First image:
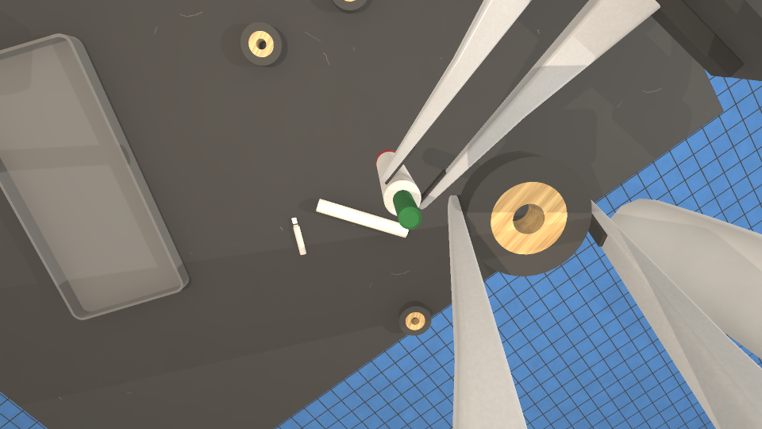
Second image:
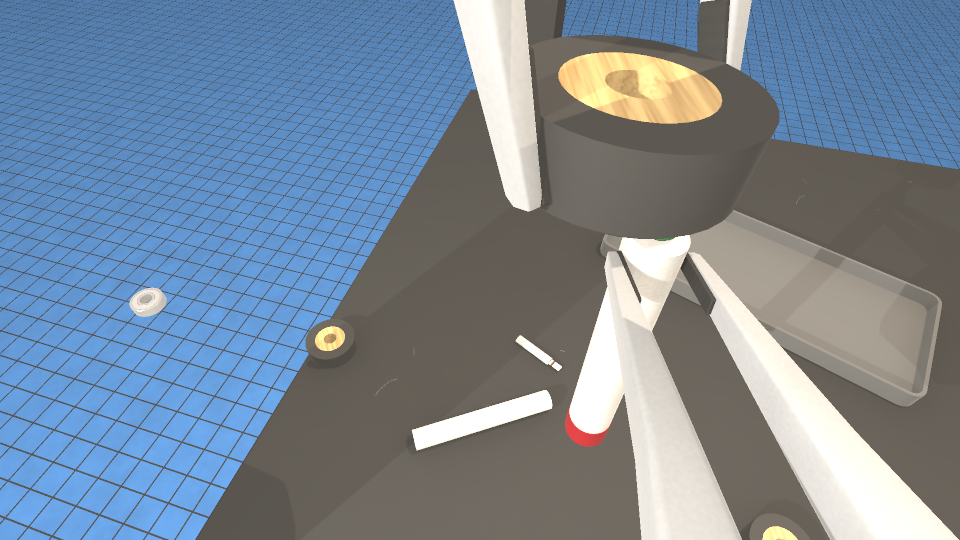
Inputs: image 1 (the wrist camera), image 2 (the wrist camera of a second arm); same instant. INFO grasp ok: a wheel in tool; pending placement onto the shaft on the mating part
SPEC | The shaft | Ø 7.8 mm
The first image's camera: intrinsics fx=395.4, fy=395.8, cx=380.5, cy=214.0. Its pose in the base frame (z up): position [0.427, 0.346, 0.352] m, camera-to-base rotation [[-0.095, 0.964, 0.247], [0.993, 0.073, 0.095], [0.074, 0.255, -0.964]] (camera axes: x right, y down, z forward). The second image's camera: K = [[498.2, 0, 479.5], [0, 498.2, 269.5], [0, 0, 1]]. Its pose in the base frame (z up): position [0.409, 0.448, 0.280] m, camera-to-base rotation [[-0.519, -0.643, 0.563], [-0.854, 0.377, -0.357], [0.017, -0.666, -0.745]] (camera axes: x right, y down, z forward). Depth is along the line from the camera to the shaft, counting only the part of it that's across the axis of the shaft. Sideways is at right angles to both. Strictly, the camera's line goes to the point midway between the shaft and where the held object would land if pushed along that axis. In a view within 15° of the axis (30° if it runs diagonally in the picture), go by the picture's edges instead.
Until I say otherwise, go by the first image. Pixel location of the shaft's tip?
(410, 219)

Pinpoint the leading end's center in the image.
(514, 207)

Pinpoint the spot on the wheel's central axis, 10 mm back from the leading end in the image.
(525, 216)

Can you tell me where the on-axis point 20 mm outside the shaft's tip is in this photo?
(418, 240)

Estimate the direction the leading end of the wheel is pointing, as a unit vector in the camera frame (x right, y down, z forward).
[0.00, -0.28, 0.96]

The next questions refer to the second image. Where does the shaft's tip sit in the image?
(698, 126)

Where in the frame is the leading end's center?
(614, 165)

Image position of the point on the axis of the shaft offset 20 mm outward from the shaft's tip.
(739, 16)

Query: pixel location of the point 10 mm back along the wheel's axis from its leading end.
(633, 102)

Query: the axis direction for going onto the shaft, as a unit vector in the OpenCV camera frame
[-0.02, 0.70, 0.72]

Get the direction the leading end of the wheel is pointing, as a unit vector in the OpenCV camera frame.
[-0.06, 0.71, 0.70]

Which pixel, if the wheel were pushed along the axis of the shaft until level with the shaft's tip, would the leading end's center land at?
(605, 199)

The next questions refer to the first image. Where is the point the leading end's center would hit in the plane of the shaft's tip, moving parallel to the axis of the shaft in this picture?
(507, 202)

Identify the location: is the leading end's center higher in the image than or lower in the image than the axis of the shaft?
higher

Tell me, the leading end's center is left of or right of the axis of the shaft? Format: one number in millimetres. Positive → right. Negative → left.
+31.7

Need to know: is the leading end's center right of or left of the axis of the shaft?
right
